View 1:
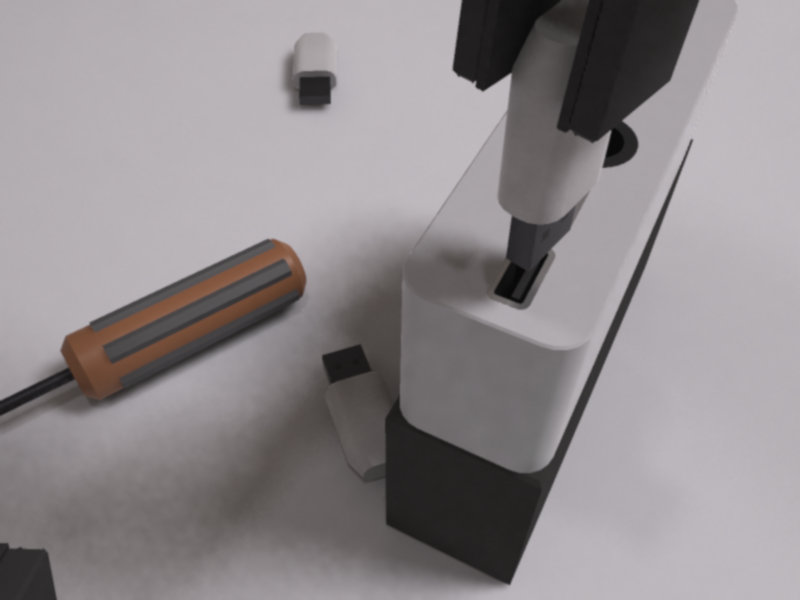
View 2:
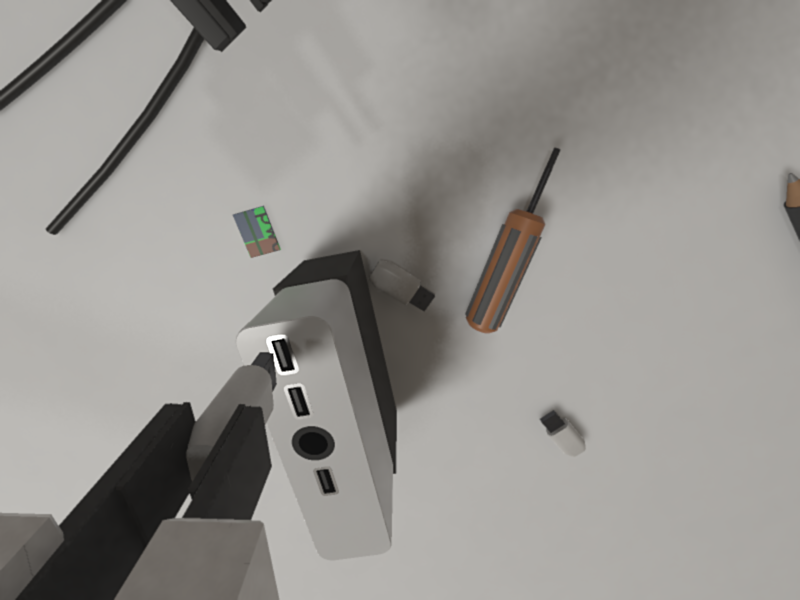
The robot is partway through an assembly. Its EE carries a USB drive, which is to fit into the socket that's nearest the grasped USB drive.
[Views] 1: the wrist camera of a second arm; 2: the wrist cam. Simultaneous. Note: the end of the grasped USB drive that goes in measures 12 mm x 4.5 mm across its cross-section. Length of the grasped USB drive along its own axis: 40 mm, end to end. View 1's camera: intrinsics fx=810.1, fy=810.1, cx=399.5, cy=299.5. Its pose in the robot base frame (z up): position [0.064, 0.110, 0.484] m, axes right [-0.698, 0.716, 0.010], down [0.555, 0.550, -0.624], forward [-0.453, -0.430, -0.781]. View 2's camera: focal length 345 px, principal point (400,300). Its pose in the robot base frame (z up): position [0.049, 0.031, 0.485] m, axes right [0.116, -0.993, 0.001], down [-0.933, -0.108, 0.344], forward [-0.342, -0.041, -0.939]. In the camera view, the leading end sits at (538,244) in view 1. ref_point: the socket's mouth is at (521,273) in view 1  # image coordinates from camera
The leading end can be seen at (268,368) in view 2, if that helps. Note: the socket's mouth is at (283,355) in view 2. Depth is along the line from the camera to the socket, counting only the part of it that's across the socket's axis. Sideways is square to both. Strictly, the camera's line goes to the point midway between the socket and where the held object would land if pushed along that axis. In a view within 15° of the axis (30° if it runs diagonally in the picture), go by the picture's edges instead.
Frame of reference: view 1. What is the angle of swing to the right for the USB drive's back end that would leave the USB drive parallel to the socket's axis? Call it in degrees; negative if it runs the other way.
1
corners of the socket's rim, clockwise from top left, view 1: (521,243), (549,253), (522,305), (492,293)
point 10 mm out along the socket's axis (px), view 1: (529,231)
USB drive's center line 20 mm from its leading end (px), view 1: (556,144)
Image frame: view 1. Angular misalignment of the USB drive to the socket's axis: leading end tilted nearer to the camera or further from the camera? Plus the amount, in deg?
nearer, 1°
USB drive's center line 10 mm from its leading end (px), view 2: (257,386)
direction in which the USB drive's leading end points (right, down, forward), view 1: [0.01, 0.64, 0.77]
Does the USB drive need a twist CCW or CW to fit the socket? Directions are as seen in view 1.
It needs a 13° twist CCW.
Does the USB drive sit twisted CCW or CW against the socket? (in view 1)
It sits twisted 13° CW.
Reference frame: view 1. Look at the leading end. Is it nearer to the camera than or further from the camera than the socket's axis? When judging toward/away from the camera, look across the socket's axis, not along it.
nearer
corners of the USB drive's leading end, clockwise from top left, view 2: (259,351), (274,351), (277,384), (263,384)
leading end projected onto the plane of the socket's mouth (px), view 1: (531,278)
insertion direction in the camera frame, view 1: [-0.01, 0.62, 0.78]
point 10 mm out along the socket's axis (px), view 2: (273,371)
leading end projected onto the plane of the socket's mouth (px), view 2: (277,355)
